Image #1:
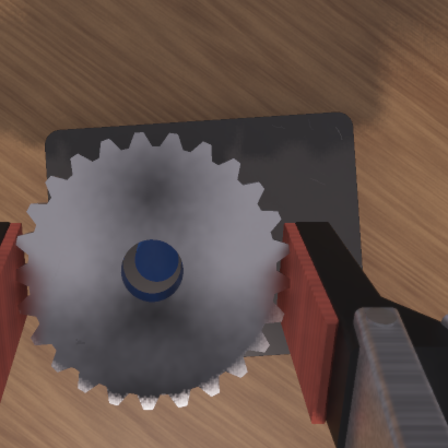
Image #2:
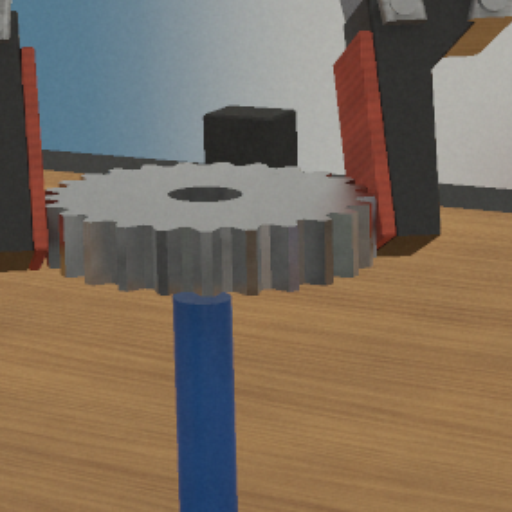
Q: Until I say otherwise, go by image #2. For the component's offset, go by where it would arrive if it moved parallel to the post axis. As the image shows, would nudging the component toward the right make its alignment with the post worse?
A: Yes
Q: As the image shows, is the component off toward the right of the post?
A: Yes
